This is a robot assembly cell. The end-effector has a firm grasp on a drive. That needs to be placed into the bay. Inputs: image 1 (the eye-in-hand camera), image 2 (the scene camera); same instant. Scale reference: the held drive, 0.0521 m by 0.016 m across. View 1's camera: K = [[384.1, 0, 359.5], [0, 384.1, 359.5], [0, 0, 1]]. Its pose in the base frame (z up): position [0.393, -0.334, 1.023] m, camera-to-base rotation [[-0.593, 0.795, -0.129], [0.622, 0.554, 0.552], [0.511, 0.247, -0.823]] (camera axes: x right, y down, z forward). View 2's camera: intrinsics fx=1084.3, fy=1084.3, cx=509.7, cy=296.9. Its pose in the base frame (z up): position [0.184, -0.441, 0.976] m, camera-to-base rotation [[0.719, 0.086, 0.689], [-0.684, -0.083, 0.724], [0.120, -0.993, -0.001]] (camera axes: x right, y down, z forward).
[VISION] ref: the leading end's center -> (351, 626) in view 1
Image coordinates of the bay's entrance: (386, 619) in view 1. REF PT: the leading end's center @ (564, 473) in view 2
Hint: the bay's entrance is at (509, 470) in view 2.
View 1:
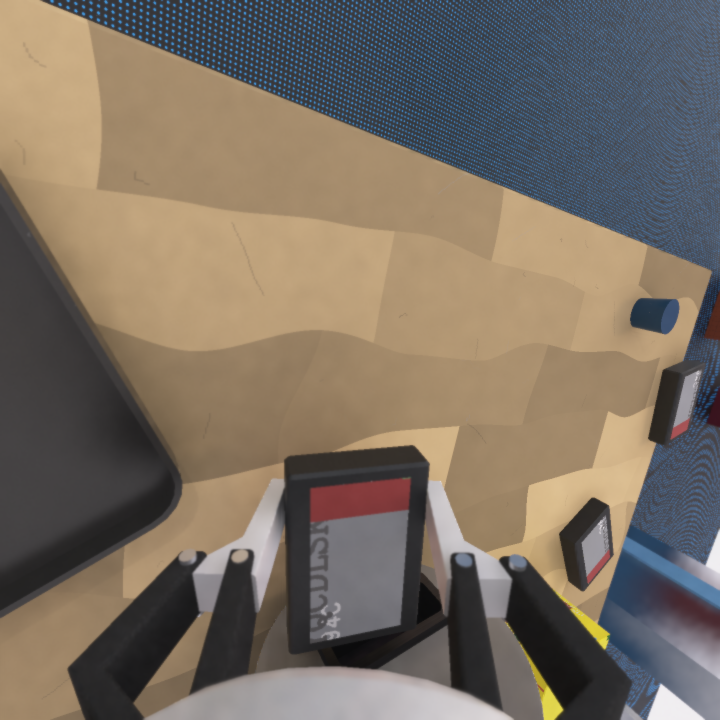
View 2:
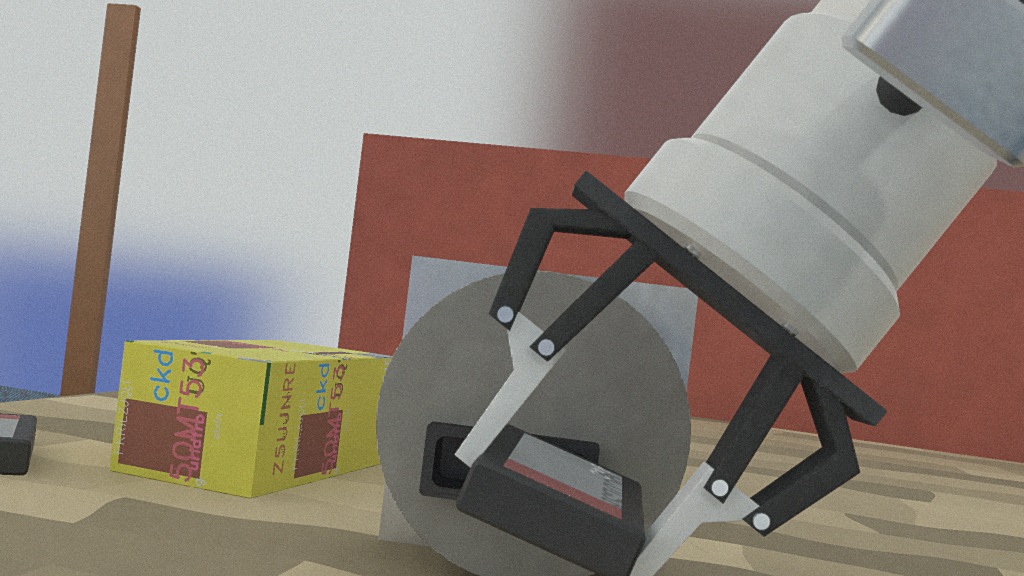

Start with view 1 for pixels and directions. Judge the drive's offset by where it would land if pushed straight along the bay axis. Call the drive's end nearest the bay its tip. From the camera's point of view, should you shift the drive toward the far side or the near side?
The far side

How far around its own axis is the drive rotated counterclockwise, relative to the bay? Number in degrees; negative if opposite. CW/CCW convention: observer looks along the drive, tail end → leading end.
-17

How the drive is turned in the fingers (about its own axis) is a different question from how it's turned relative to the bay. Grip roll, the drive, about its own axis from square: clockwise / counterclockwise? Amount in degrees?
counterclockwise, 15°

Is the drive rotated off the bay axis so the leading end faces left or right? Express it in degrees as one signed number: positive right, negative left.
-1

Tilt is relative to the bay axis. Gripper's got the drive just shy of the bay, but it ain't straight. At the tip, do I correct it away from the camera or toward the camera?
Away
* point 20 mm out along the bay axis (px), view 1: (387, 583)
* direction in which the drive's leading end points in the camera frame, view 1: [-0.03, 0.97, 0.24]
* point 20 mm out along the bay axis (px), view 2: (505, 479)
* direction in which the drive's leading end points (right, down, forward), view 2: [0.11, -0.02, 0.99]
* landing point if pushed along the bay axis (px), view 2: (565, 468)
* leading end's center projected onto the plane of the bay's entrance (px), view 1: (351, 646)

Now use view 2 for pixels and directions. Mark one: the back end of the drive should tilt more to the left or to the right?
right

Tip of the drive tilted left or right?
Right

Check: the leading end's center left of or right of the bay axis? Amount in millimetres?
right, 20.1 mm

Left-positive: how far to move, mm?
20.1 mm
